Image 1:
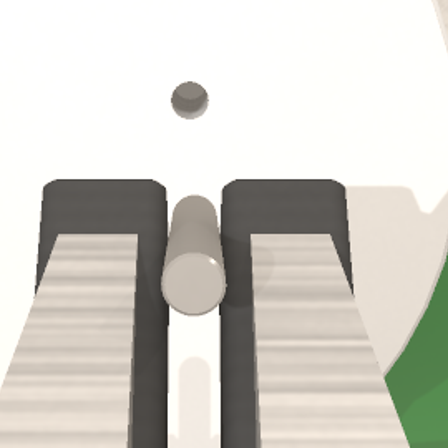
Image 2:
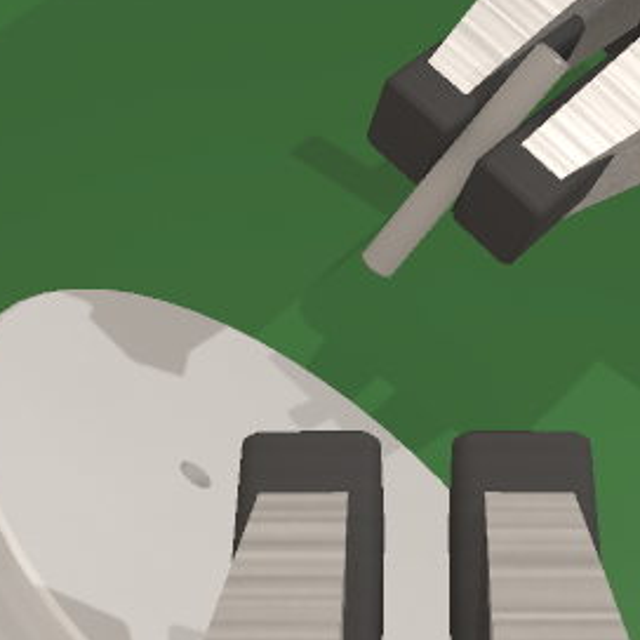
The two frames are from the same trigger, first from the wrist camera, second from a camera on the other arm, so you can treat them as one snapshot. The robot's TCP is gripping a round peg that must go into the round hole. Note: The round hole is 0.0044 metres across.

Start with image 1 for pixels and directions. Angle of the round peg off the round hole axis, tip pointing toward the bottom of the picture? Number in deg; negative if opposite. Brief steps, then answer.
Tip at (194, 216)
30 mm back along its center line: (193, 281)
If it were straight, that would be at (195, 337)
The difference has a component of 54.2 px toward the top of the picture
At about 14.81 px/mm, that's 54.2 / 14.81 = 3.7 mm
Its rear end leans asin(3.7 / 30) = 7° that way, so its tip points toward the bottom of the picture
Final answer: 7
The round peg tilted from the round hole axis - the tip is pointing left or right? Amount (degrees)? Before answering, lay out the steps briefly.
Tip at (194, 216)
30 mm back along its center line: (193, 281)
If it were straight, that would be at (195, 337)
The difference has a component of 1.6 px left
At about 15.73 px/mm, that's 1.6 / 15.73 = 0.1 mm
Its rear end leans asin(0.1 / 30) = 0° that way
Final answer: 0°
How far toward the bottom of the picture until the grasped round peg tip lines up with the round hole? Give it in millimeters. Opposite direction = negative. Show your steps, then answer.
Tip at (194, 216), round hole at (189, 100)
Gap along the axis ≈ 31.8 mm
Pushed straight in, it lands at (194, 148)
Its miss has a component of 47.4 px toward the bottom of the picture
Scale that way ≈ 8.55 px/mm
Offset = 47.4 / 8.55 = 5.5 mm
Final answer: -5.5
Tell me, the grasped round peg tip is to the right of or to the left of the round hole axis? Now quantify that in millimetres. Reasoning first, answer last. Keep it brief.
Tip at (194, 216), round hole at (189, 100)
Gap along the axis ≈ 31.8 mm
Pushed straight in, it lands at (194, 148)
Its miss has a component of 4.3 px right
Scale that way ≈ 8.52 px/mm
Offset = 4.3 / 8.52 = 0.5 mm
Final answer: 0.5 mm right
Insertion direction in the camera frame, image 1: [0.00, -0.36, 0.93]
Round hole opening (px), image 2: (195, 474)
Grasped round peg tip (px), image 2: (376, 265)
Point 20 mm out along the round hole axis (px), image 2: (297, 350)
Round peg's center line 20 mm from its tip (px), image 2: (487, 132)
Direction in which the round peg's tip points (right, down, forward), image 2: [-0.60, 0.60, 0.53]
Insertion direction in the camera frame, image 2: [-0.64, 0.65, 0.42]
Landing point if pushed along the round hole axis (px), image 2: (212, 461)
